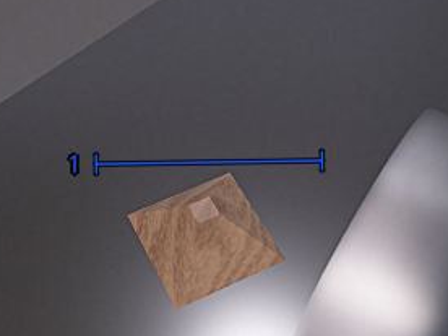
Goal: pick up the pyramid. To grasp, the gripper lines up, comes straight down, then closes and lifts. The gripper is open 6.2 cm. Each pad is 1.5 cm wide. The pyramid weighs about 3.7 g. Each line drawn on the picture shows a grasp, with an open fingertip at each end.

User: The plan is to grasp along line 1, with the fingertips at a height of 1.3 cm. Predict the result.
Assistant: The fingers miss it, and close on air.
